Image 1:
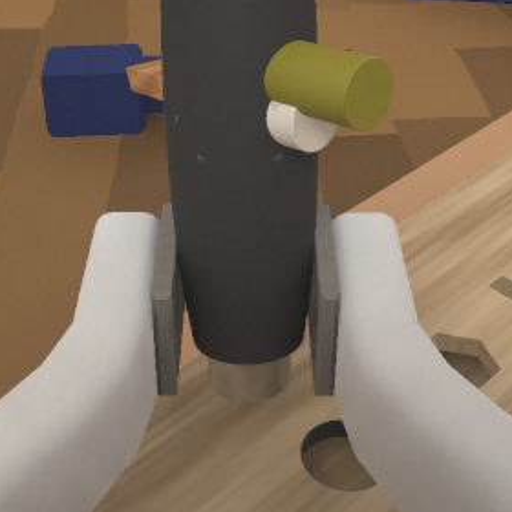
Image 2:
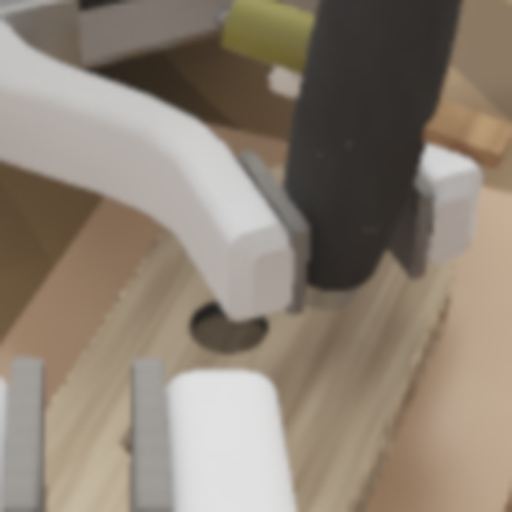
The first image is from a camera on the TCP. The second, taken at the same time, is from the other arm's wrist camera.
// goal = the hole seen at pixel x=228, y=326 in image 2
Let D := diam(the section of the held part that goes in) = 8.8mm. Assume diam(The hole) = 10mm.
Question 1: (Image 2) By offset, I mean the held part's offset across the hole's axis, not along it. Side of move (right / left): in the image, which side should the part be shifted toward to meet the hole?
Left

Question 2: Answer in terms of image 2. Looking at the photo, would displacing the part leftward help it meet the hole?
Yes

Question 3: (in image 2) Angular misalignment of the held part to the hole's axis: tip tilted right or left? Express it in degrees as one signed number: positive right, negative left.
-6

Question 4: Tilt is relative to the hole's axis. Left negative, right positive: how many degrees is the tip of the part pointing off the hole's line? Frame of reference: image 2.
-6°

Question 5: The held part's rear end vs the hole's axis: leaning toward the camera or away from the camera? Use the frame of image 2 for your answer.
toward

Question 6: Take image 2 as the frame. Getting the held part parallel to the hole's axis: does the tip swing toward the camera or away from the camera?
toward
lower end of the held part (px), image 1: (250, 379)
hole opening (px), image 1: (346, 453)
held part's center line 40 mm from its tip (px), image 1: (238, 7)
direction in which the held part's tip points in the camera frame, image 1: [0.02, 0.93, 0.37]
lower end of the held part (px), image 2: (322, 282)
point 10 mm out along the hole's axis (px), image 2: (228, 265)
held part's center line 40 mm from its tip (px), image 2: (383, 33)
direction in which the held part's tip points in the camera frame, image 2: [-0.05, 0.61, 0.79]
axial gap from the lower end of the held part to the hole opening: 6.9 mm
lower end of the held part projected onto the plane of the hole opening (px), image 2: (319, 324)
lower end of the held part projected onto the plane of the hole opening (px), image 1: (249, 424)

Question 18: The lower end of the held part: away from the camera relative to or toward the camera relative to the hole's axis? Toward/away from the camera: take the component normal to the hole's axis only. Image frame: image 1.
away

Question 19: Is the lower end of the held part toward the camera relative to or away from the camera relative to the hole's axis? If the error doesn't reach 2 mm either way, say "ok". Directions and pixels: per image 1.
away

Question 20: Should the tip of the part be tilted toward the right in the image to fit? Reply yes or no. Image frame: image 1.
no

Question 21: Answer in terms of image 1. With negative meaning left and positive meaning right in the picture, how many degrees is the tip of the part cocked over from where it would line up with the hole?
3°
